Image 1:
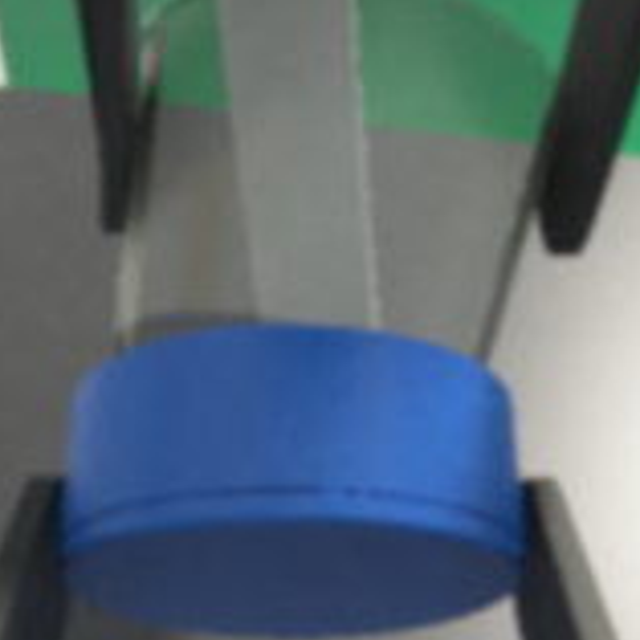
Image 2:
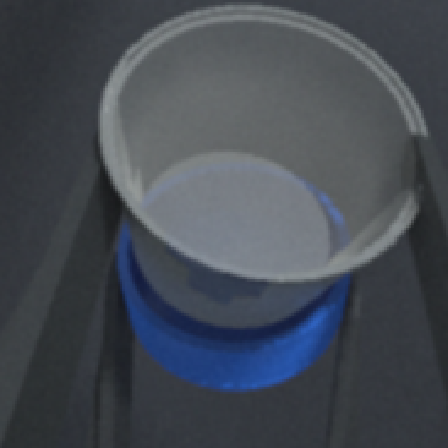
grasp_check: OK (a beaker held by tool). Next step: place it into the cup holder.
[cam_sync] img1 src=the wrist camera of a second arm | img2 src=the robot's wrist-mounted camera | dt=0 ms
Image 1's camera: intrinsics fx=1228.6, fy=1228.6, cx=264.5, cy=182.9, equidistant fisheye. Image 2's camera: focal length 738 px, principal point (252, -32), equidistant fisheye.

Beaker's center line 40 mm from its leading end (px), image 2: (263, 147)
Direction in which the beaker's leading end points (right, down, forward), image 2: [-0.17, 0.74, 0.66]
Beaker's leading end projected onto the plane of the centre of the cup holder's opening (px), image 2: (234, 247)

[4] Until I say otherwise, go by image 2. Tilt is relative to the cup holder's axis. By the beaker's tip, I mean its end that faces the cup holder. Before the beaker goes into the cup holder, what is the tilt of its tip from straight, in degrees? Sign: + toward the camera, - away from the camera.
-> -8°
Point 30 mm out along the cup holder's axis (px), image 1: (294, 237)

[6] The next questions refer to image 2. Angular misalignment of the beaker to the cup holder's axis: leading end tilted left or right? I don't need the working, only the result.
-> Left

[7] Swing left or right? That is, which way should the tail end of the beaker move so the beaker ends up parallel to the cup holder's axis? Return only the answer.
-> Left
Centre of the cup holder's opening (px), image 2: (234, 249)
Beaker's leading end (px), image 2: (234, 233)

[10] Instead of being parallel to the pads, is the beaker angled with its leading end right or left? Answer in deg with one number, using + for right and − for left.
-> -10
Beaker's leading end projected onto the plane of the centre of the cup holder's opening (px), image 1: (292, 424)
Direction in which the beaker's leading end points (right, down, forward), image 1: [-0.20, 0.88, -0.44]
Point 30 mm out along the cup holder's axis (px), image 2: (232, 175)
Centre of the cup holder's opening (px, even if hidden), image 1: (293, 423)
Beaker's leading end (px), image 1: (292, 384)
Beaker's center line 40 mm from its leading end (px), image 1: (341, 138)
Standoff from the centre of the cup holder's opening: 6.2 mm

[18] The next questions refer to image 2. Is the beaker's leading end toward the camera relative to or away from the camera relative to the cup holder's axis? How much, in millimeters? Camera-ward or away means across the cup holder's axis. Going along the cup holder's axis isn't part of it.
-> Away, 0.5 mm

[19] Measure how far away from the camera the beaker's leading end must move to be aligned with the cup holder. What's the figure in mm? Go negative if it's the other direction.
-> -0.5
